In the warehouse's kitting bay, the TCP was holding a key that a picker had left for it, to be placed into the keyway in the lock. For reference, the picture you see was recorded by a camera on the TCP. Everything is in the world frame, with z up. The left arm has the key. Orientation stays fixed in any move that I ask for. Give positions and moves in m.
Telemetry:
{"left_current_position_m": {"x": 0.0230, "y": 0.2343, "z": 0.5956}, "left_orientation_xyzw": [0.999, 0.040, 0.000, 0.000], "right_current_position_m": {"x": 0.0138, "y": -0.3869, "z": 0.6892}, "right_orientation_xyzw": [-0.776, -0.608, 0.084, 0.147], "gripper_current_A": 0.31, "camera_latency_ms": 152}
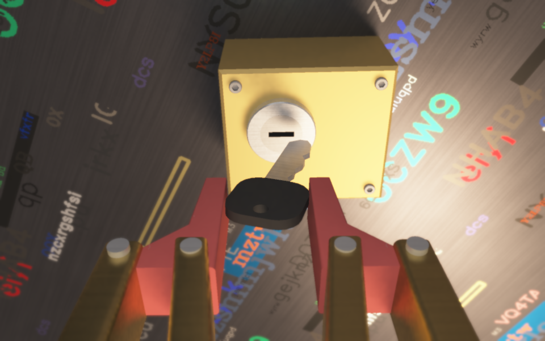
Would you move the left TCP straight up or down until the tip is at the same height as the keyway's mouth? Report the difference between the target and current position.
{"x": 0.0000, "y": 0.0000, "z": -0.0061}
